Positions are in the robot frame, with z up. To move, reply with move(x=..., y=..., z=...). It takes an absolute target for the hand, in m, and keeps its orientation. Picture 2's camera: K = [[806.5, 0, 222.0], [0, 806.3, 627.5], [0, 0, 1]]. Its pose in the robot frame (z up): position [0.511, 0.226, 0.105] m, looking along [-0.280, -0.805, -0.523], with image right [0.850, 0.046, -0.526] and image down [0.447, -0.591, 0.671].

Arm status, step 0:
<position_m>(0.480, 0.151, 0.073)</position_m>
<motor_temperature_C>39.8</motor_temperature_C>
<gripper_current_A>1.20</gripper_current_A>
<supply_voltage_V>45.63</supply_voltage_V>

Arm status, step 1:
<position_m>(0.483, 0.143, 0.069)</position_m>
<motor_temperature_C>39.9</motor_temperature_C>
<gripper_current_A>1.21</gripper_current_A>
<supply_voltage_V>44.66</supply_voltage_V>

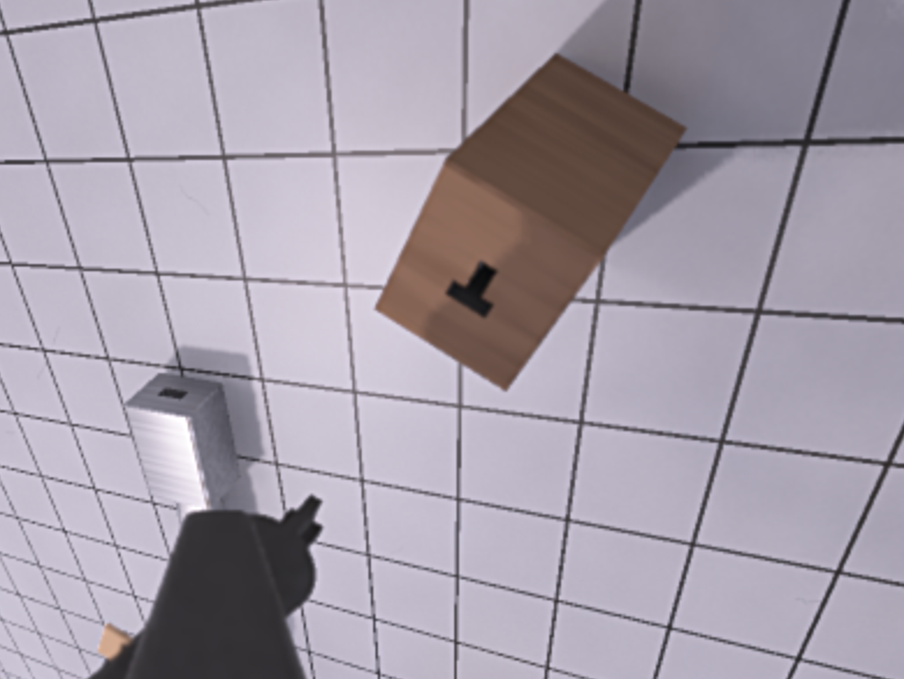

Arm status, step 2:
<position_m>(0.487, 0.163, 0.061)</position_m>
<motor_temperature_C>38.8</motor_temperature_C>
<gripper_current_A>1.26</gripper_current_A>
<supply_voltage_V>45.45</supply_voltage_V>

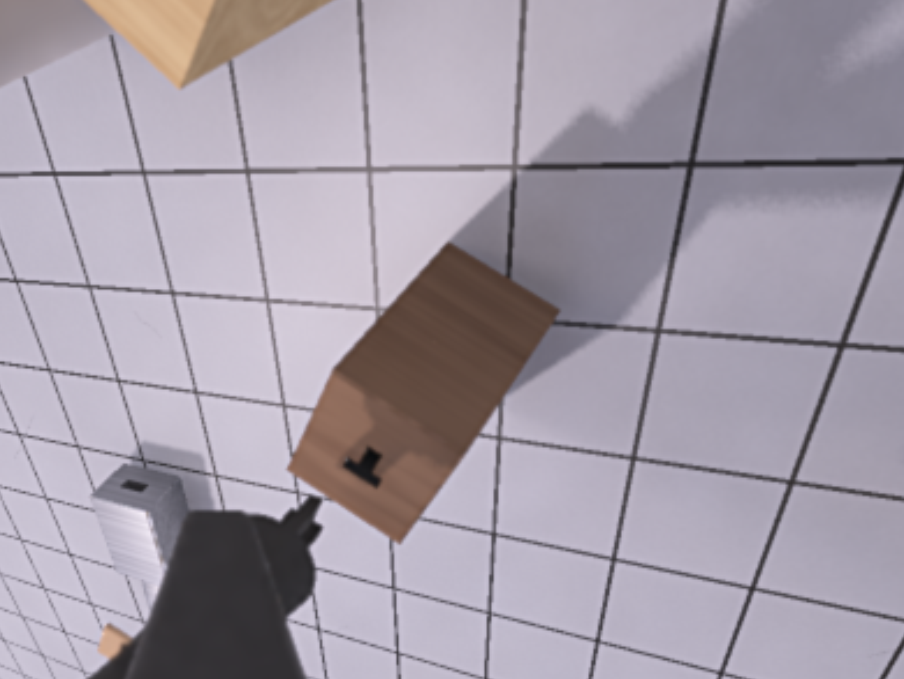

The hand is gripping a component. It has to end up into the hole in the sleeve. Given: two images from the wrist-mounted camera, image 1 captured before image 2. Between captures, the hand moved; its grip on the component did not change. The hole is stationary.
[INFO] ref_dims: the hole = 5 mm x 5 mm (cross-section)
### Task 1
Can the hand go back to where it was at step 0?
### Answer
move(x=0.480, y=0.151, z=0.073)
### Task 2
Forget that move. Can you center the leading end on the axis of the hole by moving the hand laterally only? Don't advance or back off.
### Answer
move(x=0.490, y=0.167, z=0.061)
